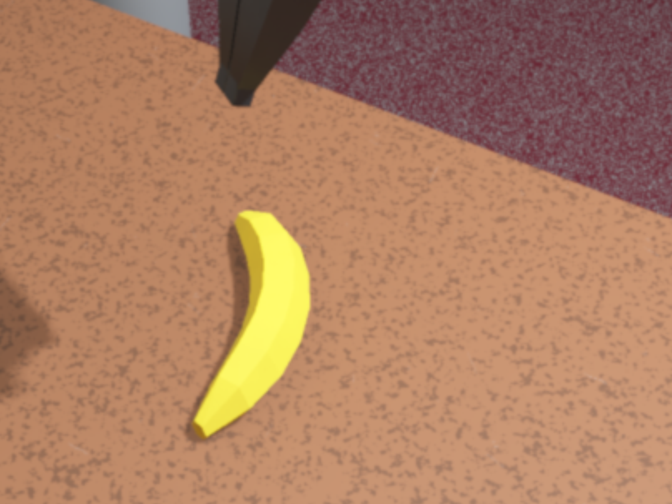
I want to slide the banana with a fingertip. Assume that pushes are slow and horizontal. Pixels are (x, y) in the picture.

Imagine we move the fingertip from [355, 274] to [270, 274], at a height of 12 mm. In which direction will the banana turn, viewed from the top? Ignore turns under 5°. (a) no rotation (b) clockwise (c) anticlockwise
c
